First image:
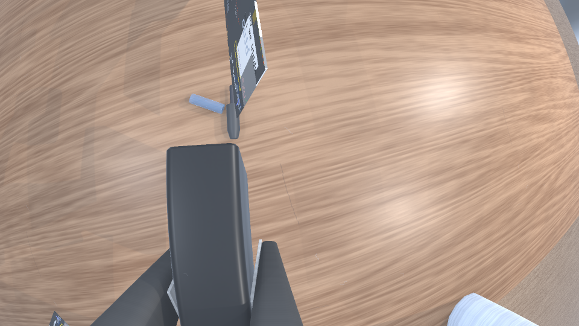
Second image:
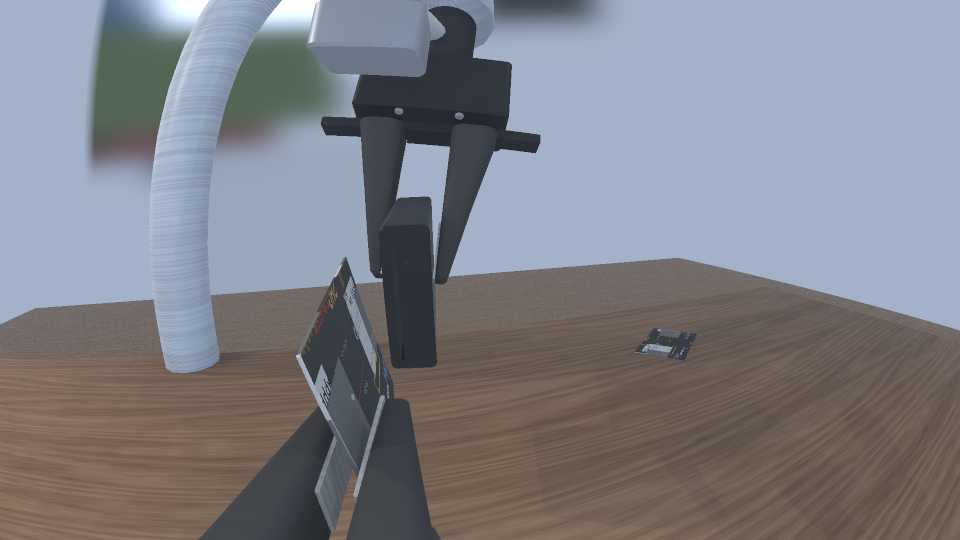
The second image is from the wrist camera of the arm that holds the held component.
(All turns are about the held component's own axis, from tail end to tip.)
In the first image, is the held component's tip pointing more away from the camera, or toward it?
Toward
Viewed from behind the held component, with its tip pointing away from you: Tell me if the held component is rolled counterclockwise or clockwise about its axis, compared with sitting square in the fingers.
Counterclockwise
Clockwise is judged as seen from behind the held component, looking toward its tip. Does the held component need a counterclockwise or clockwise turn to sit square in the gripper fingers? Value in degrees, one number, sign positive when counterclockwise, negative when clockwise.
-16
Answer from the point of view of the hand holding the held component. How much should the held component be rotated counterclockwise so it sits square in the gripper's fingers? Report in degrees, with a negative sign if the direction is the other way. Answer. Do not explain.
-16
